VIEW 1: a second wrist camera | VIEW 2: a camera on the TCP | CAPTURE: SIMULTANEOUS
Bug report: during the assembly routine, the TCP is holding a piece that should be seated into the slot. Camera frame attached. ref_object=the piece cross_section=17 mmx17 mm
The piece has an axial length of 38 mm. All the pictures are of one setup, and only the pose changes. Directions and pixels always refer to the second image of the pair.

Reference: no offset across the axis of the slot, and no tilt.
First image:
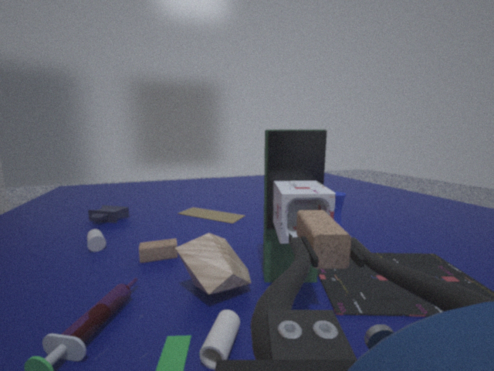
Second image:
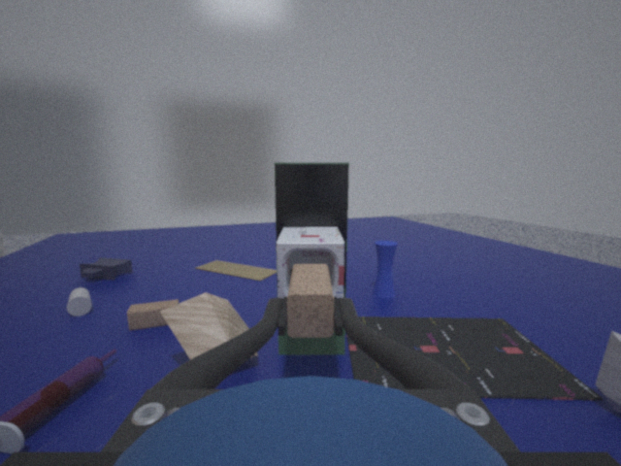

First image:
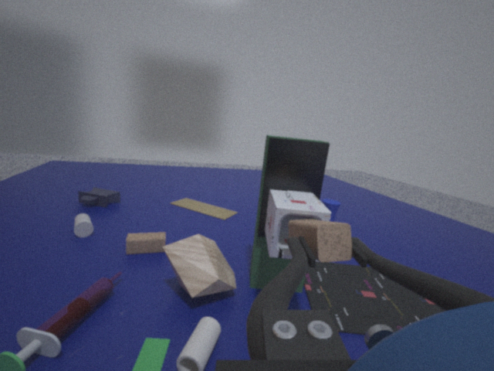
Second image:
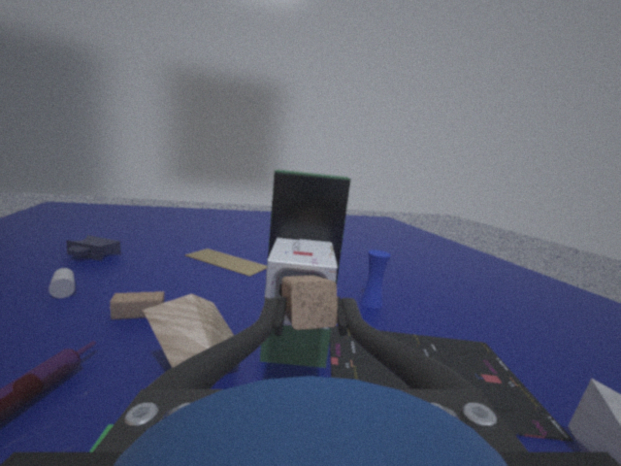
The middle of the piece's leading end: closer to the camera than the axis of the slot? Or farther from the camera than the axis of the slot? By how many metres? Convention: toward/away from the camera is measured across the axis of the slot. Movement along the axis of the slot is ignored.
closer, 0.003 m
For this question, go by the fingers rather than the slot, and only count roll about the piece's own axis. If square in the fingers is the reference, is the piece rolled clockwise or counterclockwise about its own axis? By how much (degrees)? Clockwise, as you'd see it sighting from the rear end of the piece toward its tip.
counterclockwise, 2 degrees
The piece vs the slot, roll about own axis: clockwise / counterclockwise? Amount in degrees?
counterclockwise, 6 degrees
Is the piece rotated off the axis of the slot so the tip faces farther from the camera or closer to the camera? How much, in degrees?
farther, 19 degrees
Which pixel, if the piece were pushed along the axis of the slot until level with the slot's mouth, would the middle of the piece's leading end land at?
[299, 290]
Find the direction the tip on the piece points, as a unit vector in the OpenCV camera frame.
[-0.18, 0.09, 0.98]

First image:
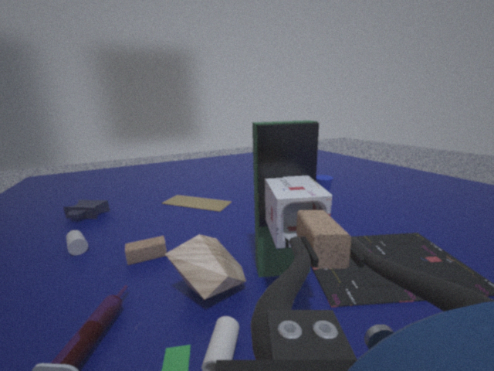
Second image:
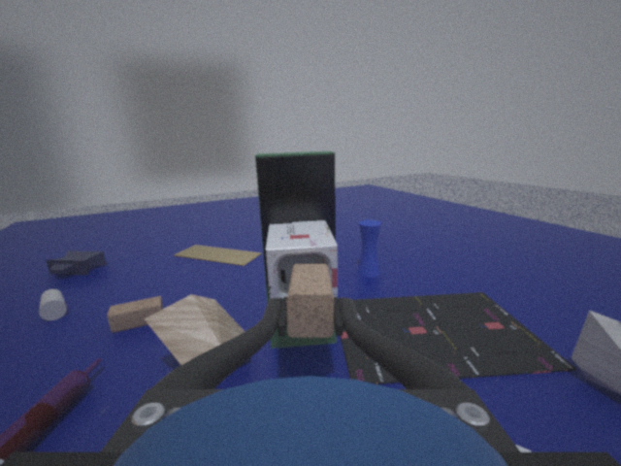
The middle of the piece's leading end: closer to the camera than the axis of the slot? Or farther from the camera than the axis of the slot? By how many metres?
0.000 m
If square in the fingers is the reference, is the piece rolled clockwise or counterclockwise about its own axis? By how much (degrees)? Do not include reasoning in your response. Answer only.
0 degrees
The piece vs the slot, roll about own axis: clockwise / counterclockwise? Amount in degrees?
clockwise, 2 degrees
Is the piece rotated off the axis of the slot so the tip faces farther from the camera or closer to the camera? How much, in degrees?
farther, 7 degrees
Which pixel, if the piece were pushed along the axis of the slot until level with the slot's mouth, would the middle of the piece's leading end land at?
[310, 278]
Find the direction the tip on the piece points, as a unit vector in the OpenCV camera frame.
[0.00, -0.19, 0.98]

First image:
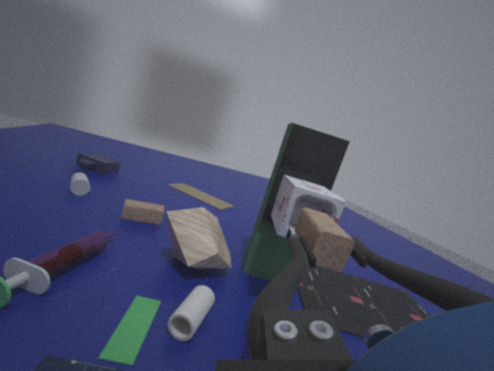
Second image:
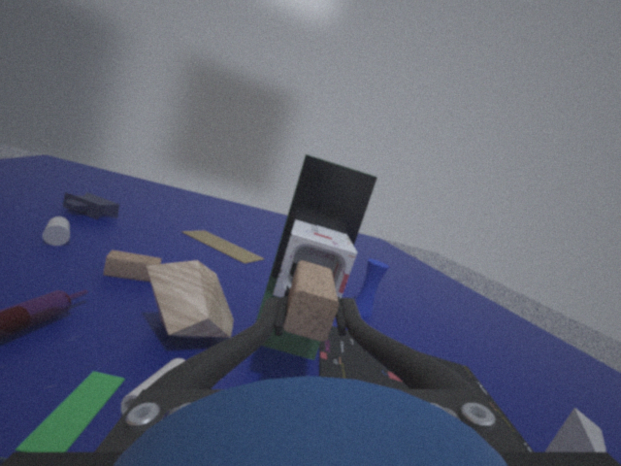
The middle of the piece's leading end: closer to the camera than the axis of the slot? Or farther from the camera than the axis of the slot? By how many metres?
farther, 0.001 m
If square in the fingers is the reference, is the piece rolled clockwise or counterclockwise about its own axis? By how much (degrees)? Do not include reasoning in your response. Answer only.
clockwise, 17 degrees
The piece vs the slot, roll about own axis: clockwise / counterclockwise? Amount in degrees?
0 degrees
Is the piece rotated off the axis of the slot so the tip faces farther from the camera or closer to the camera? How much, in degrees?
0 degrees
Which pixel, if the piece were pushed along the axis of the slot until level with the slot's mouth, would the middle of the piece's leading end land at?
[310, 276]
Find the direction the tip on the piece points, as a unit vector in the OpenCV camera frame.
[0.00, -0.19, 0.98]

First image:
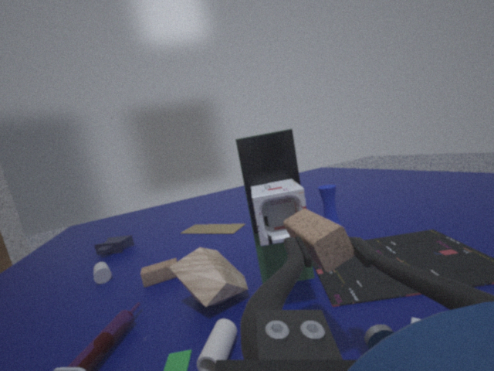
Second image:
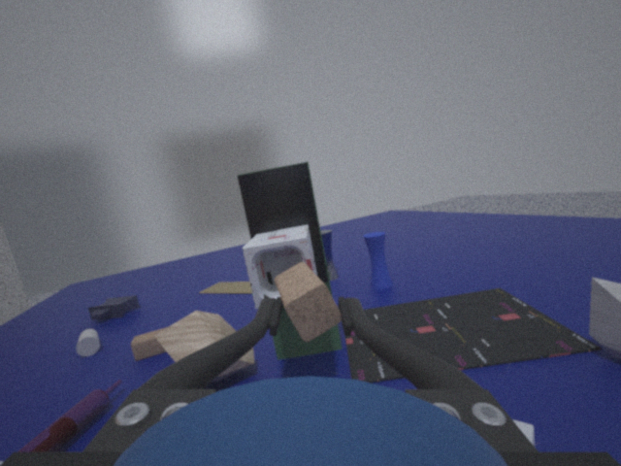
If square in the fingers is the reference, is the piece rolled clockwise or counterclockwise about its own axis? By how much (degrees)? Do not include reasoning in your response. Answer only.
counterclockwise, 28 degrees
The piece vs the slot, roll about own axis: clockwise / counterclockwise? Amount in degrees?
counterclockwise, 17 degrees
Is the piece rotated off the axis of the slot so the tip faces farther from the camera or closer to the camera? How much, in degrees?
farther, 5 degrees
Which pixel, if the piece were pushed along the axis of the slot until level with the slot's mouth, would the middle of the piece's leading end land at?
[298, 276]
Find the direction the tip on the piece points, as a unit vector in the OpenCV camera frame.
[-0.21, -0.12, 0.97]
